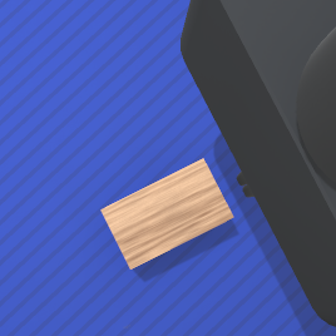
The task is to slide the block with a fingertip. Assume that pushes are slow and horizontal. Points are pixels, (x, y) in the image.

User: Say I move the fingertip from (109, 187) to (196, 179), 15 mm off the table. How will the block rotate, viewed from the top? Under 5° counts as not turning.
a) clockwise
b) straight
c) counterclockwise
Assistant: a
